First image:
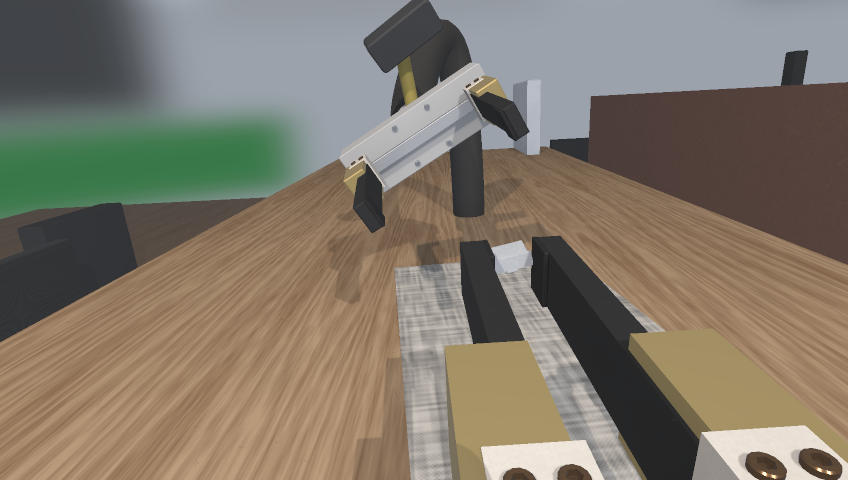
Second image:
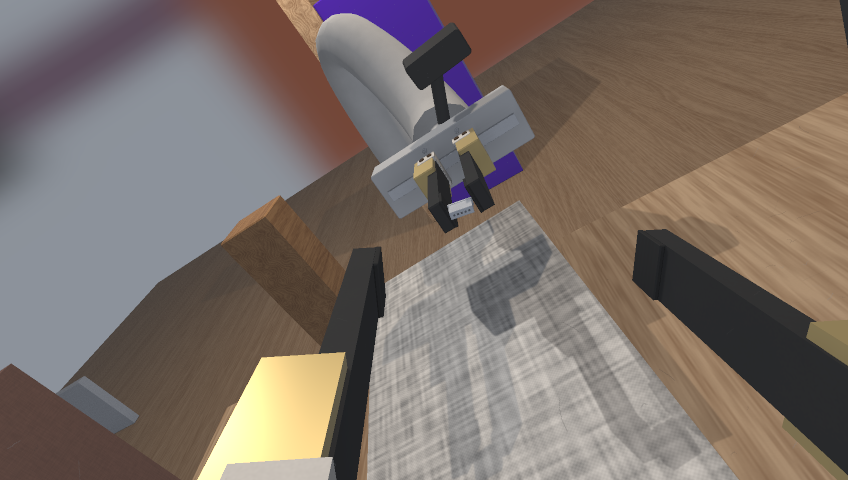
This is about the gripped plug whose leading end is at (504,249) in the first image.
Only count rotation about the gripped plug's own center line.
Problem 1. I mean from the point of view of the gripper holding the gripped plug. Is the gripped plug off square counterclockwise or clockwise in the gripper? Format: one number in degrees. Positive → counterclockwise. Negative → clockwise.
11.9
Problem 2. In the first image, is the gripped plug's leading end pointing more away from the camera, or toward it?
Away
